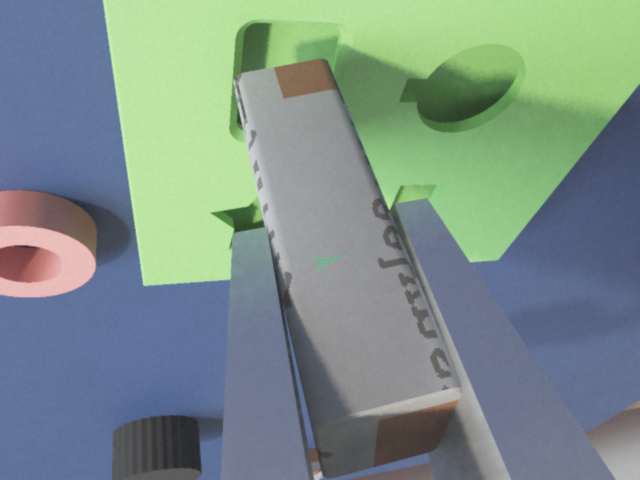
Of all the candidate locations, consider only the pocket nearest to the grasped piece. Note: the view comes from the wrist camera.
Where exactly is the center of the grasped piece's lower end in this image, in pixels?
(287, 119)
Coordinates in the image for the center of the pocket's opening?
(287, 88)
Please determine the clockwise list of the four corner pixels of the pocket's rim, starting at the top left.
(246, 27), (346, 32), (320, 136), (236, 136)
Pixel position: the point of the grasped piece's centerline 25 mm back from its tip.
(325, 243)
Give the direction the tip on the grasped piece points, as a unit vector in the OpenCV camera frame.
[-0.23, -0.78, 0.58]
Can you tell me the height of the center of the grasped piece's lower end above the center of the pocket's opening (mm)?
7 mm
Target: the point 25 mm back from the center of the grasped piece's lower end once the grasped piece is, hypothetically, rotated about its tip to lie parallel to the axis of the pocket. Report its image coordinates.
(317, 249)
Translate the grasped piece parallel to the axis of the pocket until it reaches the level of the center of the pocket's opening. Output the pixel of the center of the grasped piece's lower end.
(280, 90)
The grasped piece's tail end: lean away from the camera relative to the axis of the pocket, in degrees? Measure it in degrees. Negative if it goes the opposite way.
-2.2
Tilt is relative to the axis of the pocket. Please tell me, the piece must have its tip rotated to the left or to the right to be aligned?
To the right.
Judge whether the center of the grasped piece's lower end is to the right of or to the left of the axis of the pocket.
left
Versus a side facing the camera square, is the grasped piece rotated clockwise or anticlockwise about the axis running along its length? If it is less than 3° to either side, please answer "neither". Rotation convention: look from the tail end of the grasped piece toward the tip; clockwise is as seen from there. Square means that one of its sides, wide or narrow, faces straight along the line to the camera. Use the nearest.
clockwise
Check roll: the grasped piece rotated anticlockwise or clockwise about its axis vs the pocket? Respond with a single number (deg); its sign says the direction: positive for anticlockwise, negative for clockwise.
13.1
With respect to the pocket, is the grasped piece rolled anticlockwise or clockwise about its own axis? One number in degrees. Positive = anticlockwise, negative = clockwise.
13.1
